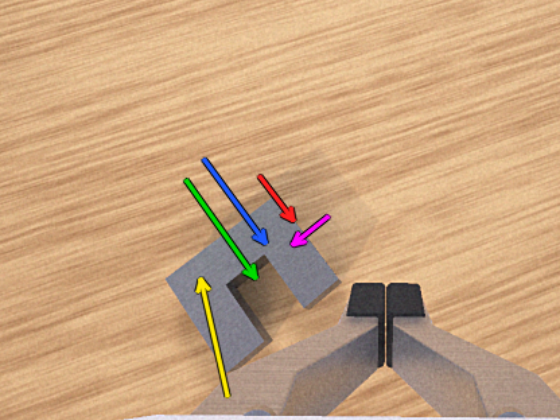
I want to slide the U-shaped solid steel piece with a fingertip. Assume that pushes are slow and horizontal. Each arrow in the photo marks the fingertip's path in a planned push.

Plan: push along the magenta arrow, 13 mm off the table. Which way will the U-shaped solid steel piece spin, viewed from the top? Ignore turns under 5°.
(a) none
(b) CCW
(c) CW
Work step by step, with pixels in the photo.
The push goes from [327, 216] to [293, 244].
In the photo, it goes mostly left.
The center of mass is at [253, 276].
The push's line passes through the center of mass.
Pushing left, through the center of mass, slides it with almost no turn.
Answer: a
